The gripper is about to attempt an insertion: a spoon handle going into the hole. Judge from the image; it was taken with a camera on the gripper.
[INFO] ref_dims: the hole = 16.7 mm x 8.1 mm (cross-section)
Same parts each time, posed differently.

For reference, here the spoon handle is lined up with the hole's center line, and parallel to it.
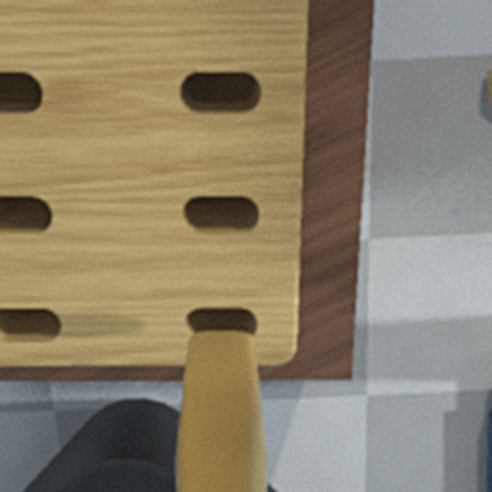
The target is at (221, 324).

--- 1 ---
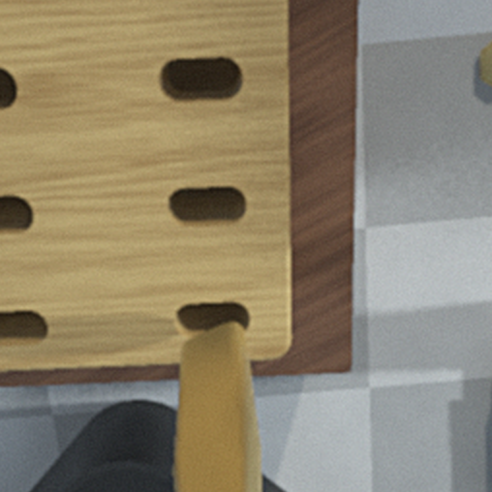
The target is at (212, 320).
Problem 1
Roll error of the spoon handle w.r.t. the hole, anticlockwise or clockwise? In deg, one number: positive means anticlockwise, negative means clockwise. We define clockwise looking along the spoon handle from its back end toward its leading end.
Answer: 21
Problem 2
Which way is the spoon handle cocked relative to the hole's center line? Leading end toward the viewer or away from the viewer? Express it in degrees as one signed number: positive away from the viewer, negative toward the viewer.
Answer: 0
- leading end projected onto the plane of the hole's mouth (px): (213, 329)
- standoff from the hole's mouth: 5 mm

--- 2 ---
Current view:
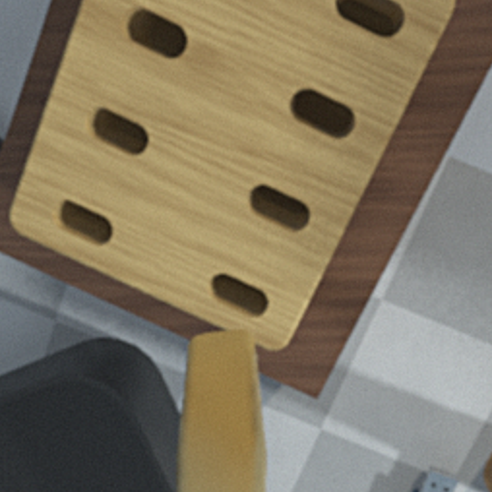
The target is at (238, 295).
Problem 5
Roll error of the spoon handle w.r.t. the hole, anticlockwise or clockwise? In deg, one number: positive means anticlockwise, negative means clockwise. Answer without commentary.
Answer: 33
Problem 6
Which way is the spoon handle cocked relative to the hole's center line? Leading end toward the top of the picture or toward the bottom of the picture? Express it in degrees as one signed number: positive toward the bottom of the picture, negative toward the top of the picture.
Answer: -3
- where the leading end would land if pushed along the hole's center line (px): (239, 296)
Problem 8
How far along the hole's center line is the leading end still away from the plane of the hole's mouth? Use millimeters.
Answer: Hard to tell from nearly end-on: probably 29 to 53 mm. A side view would help.

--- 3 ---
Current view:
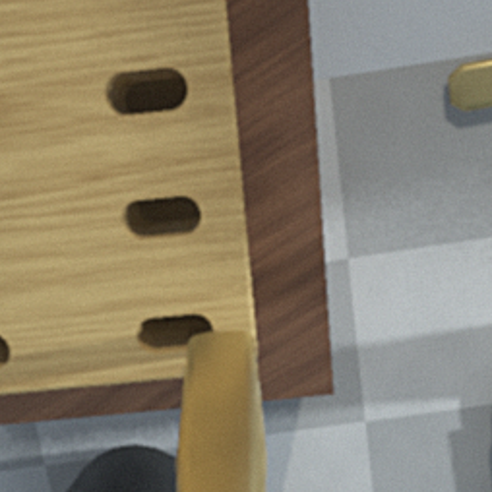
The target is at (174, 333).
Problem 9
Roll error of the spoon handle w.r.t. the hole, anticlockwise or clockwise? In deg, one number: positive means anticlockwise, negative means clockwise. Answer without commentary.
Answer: 0
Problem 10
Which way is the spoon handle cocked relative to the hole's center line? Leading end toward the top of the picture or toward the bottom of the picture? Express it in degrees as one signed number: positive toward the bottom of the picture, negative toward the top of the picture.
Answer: -6
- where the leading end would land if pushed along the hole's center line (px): (221, 338)
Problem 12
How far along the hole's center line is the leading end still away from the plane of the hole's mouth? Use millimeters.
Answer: Hard to tell from nearly end-on: probably 0 to 9 mm. A side view would help.

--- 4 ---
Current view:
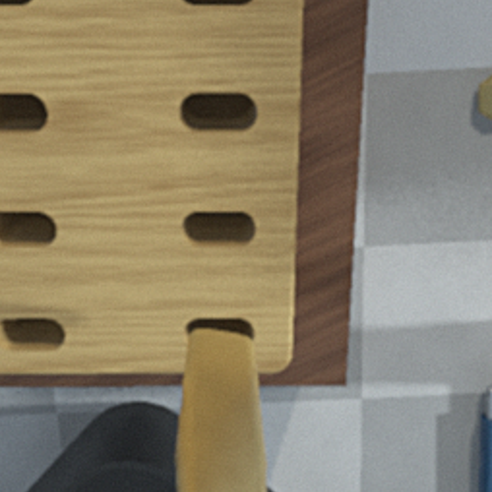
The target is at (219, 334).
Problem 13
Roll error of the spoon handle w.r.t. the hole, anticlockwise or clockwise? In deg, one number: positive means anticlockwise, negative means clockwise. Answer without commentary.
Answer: -10
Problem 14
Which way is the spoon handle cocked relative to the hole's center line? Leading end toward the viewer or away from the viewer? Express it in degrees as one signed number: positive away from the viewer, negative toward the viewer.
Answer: 0
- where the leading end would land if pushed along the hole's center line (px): (220, 316)
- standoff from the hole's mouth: 16 mm
